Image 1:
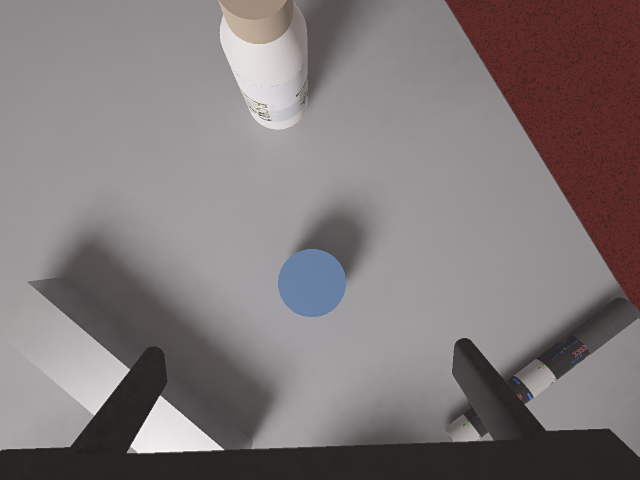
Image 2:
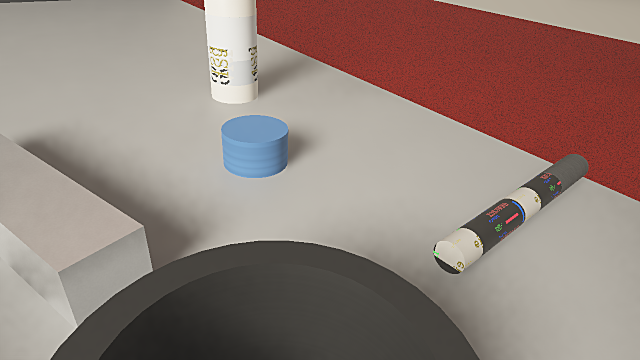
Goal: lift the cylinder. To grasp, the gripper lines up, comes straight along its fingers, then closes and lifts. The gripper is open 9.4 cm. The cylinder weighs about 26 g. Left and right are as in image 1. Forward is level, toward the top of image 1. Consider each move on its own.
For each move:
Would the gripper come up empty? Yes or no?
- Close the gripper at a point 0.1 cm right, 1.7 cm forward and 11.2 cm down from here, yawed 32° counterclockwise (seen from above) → No
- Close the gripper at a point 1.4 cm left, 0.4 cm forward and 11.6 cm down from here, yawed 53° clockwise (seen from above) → Yes
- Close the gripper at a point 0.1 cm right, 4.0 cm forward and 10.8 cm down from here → Yes
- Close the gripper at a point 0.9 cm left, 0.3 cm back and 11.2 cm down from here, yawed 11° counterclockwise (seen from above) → Yes
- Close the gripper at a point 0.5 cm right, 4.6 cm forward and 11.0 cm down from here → Yes
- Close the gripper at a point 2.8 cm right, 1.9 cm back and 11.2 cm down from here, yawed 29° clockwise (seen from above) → Yes
